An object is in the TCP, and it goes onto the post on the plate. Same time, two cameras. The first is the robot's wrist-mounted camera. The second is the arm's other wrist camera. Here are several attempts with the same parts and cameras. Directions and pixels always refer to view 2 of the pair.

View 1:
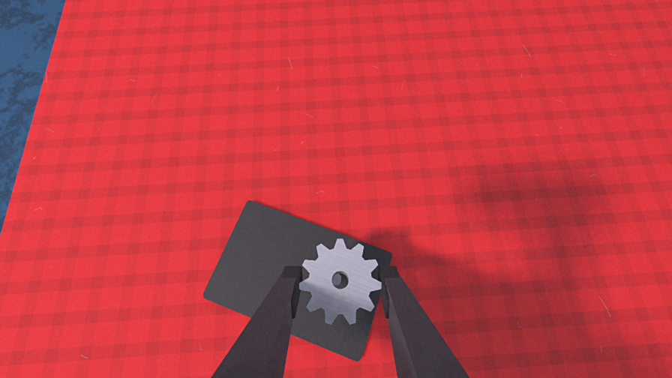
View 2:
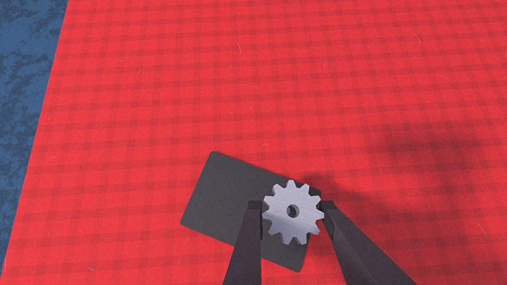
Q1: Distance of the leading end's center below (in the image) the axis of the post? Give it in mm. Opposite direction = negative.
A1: 0.9
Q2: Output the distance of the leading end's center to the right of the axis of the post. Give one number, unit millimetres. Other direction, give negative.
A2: 2.4
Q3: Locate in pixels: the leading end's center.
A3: [290, 212]

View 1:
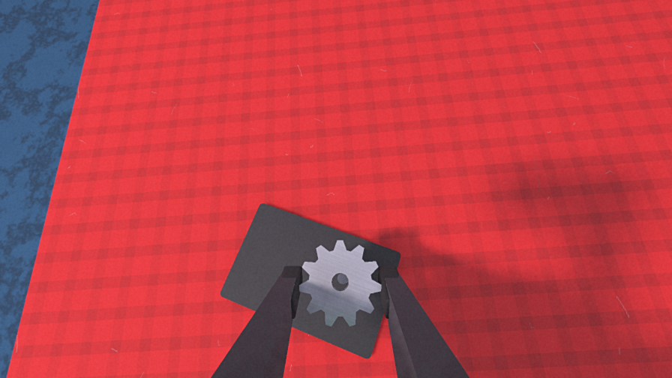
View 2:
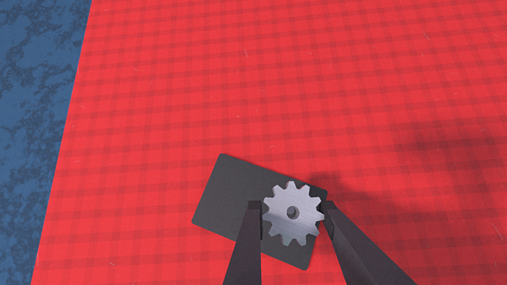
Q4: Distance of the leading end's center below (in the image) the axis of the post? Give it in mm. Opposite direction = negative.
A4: 1.3
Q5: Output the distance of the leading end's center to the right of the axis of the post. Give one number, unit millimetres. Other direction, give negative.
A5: -0.8
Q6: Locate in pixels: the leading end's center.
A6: [290, 212]

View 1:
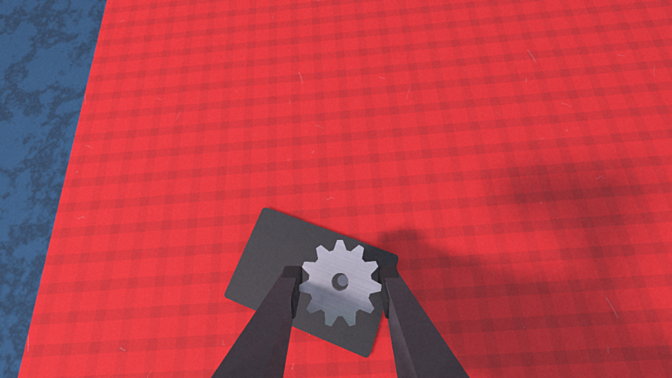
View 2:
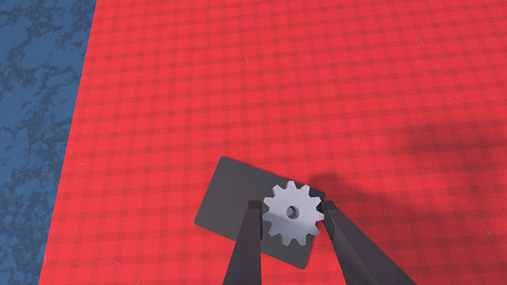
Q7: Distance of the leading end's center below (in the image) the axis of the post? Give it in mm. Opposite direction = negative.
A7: 0.0
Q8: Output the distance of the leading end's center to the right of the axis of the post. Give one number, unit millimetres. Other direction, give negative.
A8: -0.2
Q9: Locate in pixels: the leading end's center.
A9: [290, 212]

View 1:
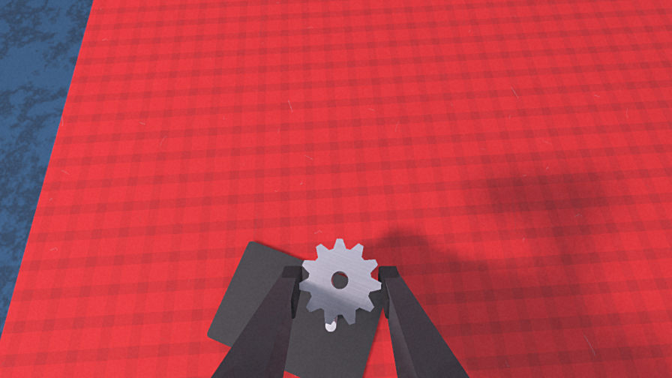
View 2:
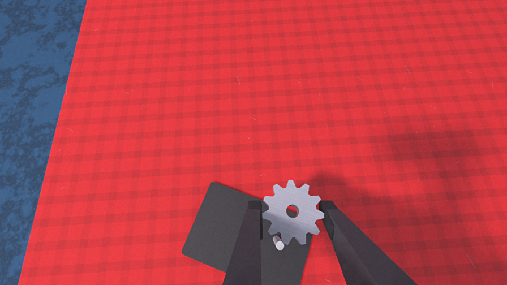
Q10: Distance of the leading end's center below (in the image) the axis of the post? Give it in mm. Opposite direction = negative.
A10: -23.2
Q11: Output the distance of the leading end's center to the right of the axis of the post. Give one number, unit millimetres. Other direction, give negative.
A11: 5.8
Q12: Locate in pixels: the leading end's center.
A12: [290, 212]
